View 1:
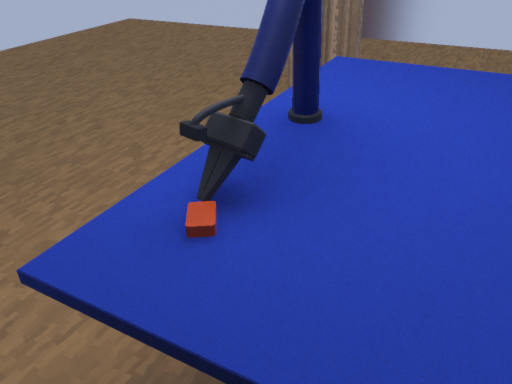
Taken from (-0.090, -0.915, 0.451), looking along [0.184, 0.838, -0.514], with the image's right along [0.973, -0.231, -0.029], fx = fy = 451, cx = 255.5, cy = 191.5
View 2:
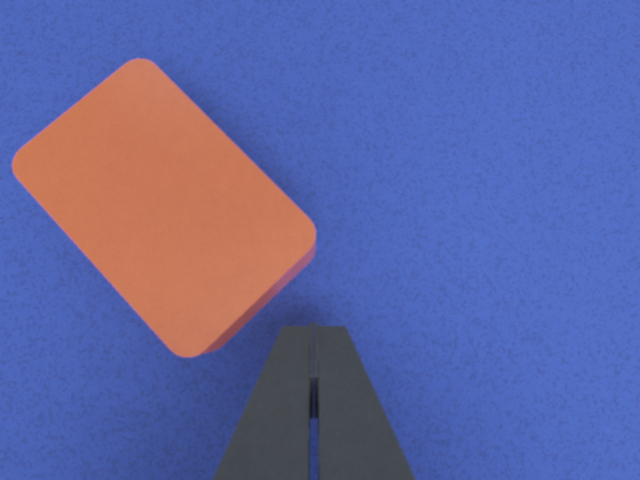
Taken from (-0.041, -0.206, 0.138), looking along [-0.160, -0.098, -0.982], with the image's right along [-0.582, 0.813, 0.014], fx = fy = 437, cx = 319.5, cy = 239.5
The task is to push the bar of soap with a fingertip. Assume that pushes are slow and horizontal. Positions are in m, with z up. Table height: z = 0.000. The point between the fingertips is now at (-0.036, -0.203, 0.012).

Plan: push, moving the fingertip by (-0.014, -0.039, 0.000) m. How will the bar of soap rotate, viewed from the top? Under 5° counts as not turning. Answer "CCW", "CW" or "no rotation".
CCW
